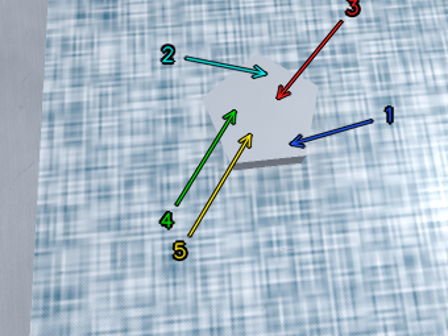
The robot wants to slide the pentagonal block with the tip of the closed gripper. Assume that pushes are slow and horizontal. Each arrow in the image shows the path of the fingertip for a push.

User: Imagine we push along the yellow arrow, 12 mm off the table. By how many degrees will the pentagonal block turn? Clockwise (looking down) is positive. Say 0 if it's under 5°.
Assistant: 0
